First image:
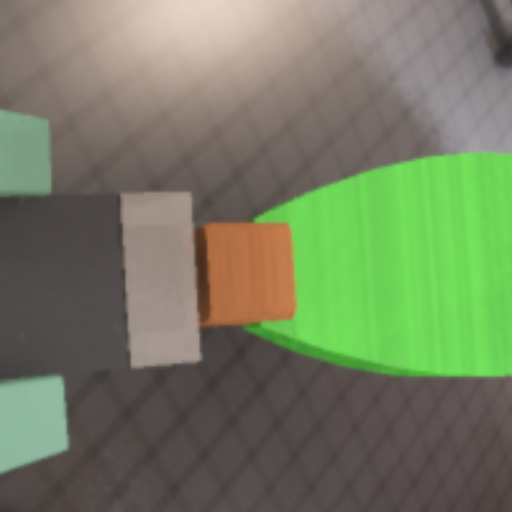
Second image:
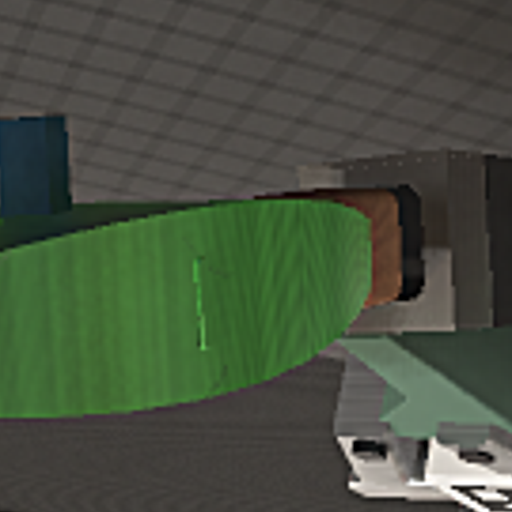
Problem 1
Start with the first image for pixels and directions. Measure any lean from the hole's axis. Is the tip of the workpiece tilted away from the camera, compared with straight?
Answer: Yes
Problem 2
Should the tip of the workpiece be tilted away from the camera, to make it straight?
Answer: No
